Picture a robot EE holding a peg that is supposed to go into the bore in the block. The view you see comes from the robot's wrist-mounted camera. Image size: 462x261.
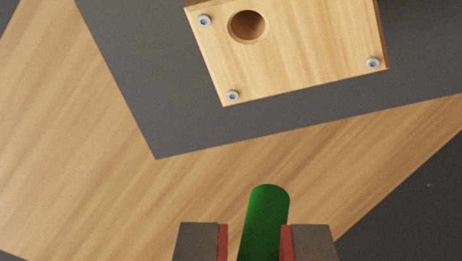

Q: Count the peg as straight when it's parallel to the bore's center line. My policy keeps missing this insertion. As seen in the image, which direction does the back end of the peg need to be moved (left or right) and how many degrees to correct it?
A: Right, 8 degrees
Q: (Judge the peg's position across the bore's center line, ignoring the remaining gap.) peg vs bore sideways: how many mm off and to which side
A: 7 mm, right
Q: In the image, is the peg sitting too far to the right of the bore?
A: Yes
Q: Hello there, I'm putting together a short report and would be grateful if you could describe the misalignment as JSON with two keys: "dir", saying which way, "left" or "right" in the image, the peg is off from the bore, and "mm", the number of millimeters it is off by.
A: {"dir": "right", "mm": 7}
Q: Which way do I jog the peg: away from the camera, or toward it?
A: toward
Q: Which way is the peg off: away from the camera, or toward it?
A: away
